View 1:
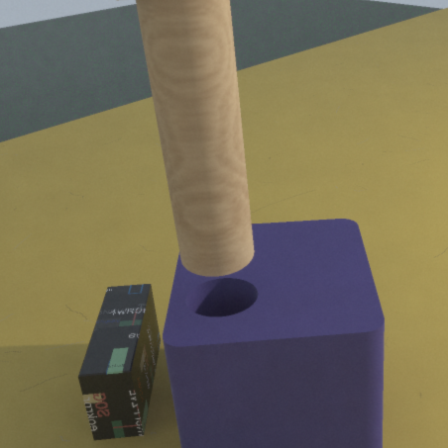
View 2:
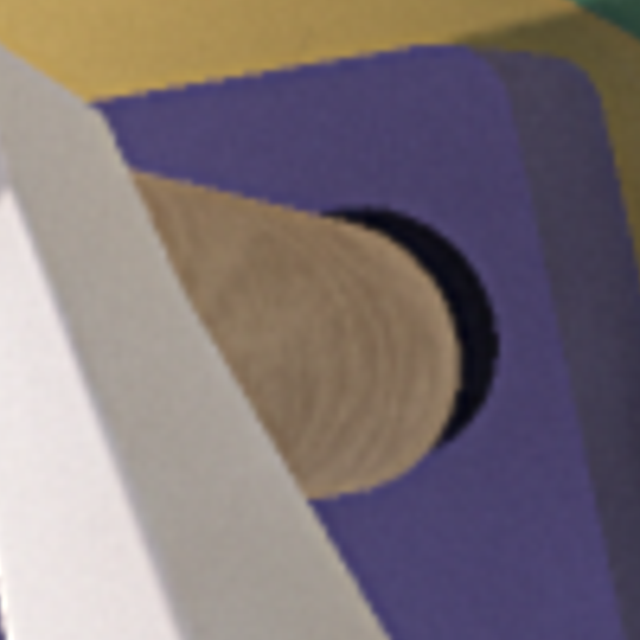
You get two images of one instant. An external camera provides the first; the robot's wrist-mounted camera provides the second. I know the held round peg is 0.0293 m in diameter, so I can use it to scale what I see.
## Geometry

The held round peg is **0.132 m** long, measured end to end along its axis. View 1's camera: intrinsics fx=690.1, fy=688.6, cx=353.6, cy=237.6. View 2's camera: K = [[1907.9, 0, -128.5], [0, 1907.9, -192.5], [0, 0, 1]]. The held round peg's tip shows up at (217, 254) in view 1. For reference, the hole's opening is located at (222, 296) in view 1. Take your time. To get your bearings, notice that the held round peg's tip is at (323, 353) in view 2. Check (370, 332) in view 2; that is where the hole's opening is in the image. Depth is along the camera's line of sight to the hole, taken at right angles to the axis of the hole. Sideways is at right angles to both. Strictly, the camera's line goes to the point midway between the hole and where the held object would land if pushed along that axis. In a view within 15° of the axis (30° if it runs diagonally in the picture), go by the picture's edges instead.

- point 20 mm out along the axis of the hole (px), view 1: (217, 255)
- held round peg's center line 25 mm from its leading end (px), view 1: (210, 202)
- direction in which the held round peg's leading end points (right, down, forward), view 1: [-0.01, 0.81, 0.58]
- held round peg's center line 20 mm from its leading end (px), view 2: (268, 351)
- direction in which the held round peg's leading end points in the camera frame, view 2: [0.48, 0.25, 0.84]
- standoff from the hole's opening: 20.6 mm
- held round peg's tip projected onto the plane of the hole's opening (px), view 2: (368, 333)
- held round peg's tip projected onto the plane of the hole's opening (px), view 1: (222, 296)

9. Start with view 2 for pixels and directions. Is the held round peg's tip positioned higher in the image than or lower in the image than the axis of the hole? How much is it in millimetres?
0.0 mm

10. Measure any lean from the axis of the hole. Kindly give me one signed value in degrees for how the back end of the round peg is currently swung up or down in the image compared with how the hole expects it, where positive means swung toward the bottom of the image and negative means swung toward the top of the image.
-7°

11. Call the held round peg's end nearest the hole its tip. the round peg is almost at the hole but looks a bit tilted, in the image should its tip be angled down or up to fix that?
its tip should be angled up.

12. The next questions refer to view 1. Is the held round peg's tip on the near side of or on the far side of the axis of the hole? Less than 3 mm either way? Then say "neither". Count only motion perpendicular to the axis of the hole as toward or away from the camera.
neither
